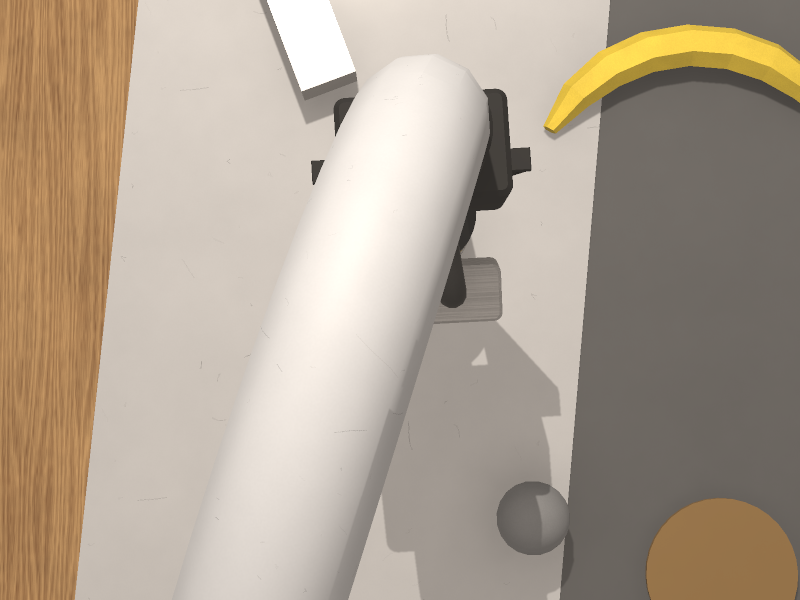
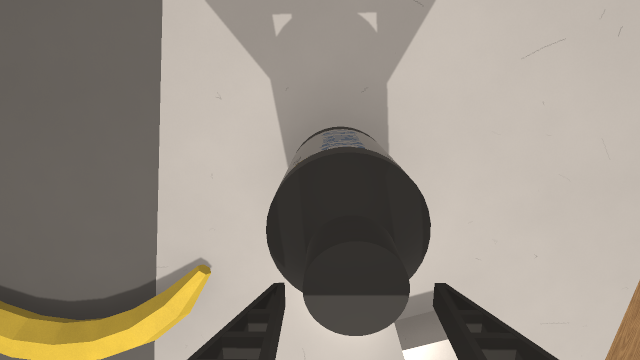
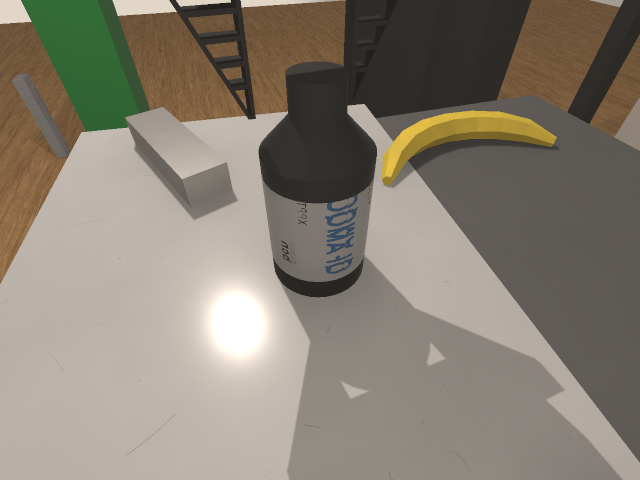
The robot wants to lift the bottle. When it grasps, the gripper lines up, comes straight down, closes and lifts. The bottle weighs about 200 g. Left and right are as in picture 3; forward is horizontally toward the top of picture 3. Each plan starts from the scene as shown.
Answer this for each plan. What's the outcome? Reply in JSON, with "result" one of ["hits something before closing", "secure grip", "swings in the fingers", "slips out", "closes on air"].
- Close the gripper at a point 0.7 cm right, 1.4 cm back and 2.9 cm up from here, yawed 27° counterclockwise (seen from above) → {"result": "closes on air"}
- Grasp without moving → {"result": "slips out"}
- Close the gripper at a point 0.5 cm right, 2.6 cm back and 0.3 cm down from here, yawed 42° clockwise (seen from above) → {"result": "slips out"}
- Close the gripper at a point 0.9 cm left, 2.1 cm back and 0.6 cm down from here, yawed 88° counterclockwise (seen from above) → {"result": "slips out"}
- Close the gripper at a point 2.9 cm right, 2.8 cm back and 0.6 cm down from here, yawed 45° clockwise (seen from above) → {"result": "hits something before closing"}
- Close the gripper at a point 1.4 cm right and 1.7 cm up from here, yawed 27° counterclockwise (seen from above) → {"result": "hits something before closing"}
